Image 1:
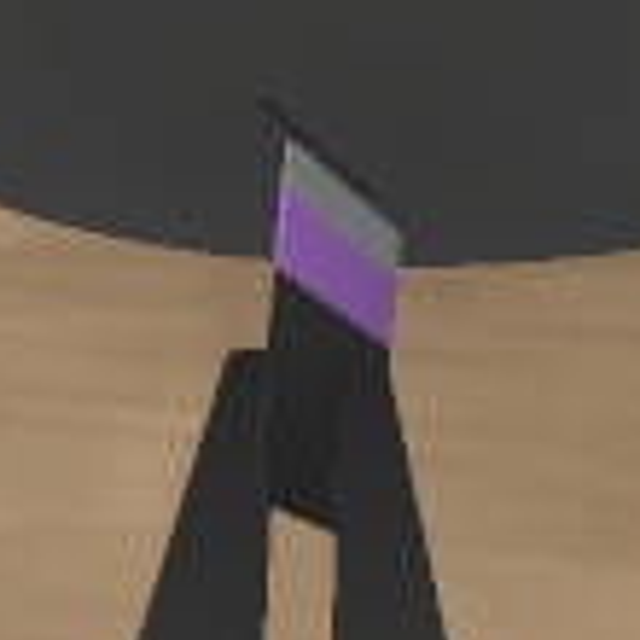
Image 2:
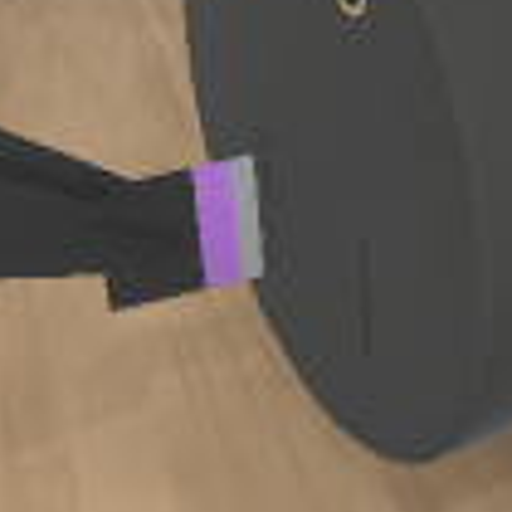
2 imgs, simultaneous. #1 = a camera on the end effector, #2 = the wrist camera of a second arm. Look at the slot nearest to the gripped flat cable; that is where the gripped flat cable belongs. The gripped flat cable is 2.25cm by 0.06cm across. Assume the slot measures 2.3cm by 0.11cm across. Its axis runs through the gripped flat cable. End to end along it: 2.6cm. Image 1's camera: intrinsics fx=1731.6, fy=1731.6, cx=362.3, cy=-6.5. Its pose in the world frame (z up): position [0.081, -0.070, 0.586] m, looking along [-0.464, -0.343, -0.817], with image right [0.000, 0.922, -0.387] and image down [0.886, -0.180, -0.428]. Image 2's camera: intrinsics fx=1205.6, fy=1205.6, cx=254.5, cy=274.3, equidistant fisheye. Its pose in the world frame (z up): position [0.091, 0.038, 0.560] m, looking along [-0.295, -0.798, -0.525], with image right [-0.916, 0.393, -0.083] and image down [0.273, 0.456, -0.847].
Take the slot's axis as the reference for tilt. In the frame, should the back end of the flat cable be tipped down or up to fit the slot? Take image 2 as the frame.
down

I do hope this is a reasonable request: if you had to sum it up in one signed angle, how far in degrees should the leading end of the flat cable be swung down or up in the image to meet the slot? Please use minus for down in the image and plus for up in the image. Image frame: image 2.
+3°
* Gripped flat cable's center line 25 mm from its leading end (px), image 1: (318, 508)
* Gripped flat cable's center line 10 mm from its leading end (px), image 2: (198, 230)
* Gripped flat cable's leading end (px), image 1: (347, 191)
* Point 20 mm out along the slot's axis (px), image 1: (317, 399)
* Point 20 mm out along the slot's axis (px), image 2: (153, 229)
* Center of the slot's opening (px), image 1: (320, 154)
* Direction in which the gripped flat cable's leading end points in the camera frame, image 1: [0.08, -0.90, 0.43]
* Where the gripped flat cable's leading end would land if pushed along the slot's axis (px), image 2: (273, 212)

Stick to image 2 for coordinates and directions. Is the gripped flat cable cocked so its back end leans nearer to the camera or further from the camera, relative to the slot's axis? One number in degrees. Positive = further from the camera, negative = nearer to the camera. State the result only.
4

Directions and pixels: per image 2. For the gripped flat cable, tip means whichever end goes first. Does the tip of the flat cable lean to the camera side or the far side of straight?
It leans to the camera side, by 4°.
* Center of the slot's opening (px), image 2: (268, 197)

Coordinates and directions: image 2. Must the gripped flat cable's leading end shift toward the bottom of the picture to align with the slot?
No

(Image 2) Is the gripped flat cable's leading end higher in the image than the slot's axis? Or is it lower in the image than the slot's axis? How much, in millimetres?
Lower, 2.5 mm
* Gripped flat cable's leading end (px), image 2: (257, 216)
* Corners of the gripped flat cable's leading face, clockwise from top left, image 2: (251, 155), (253, 157), (263, 273), (262, 272)
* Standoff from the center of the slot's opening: 2.7 mm

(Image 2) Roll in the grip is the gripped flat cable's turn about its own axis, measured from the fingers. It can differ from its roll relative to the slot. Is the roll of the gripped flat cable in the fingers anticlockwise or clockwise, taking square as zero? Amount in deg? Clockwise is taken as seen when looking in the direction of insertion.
Anticlockwise, 22°
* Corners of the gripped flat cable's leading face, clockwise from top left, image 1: (288, 143), (295, 142), (399, 233), (392, 234)
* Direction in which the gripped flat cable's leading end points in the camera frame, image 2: [0.95, -0.23, 0.22]
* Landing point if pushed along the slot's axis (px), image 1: (347, 160)

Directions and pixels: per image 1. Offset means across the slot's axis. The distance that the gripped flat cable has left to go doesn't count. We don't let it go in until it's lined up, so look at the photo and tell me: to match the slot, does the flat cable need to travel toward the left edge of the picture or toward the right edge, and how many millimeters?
Toward the left edge, 2.2 mm
